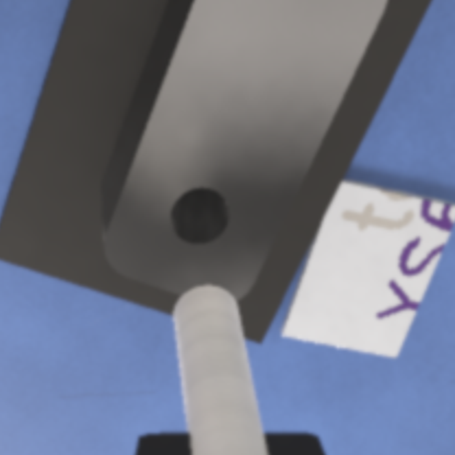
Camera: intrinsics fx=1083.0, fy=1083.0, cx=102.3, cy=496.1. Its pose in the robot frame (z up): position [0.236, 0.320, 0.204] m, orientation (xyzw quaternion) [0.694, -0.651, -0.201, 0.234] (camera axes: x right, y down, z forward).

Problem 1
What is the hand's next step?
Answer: Tilt the gripped rod's rear end 2° to the right and 5° toward the viewer, pivoting on its tip. Shift the gripped rod 2.6 mm to the right and 4.0 mm toward the viewer. Then push it straight in.

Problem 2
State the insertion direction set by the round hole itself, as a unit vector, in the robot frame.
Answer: [0.00, 0.00, -1.00]

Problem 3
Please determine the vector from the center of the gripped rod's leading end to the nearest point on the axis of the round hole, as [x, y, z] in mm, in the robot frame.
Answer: [4.6, -1.1, 0.0]

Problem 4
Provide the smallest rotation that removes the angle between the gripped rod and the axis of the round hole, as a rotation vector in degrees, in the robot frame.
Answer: [0, 5, 0]
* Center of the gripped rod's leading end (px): (205, 313)
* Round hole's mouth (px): (199, 216)
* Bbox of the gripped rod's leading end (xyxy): [173, 285, 237, 340]
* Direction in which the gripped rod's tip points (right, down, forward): [-0.01, -0.66, 0.75]
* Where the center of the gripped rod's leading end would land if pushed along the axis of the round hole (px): (189, 243)
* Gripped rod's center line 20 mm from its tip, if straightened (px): (222, 385)
